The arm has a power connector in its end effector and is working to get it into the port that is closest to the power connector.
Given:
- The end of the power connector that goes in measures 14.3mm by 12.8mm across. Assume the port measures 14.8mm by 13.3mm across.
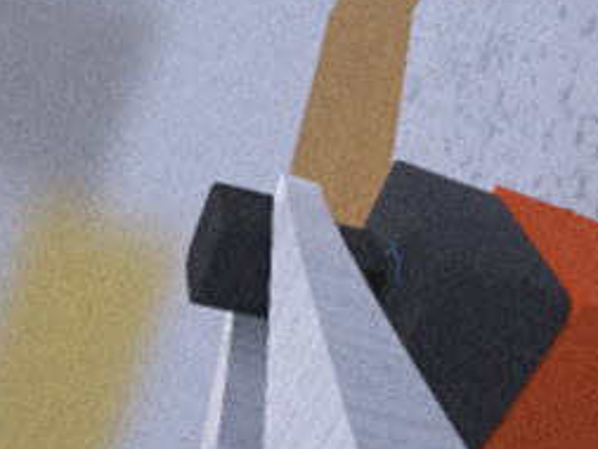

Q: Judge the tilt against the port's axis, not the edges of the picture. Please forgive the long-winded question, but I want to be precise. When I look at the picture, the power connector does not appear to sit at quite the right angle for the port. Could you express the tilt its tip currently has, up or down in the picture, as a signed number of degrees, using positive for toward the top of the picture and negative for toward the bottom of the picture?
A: +6°

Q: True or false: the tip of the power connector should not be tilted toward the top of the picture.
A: True

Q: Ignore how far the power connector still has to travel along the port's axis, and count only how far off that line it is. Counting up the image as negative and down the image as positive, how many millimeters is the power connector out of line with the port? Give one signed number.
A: -1 mm

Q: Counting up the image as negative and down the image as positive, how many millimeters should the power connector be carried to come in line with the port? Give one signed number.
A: +1 mm

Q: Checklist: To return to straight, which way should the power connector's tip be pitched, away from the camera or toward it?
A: The tip should be pitched 9° toward the camera.

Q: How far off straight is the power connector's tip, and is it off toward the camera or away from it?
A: 9°, away from the camera

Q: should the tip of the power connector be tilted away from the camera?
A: no
